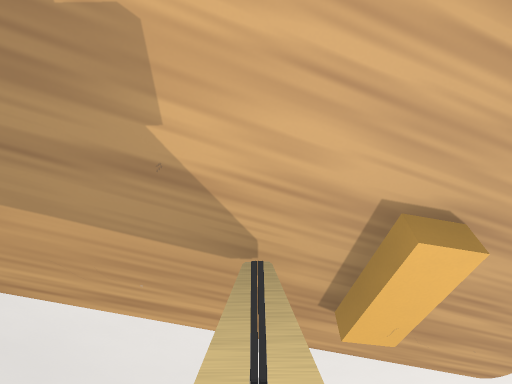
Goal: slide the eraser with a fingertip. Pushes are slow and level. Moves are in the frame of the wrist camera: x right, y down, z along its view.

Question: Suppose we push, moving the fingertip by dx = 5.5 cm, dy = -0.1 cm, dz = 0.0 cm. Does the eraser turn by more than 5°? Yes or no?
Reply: Yes

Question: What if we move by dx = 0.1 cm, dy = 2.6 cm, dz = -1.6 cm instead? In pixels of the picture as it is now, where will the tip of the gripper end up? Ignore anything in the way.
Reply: (261, 383)
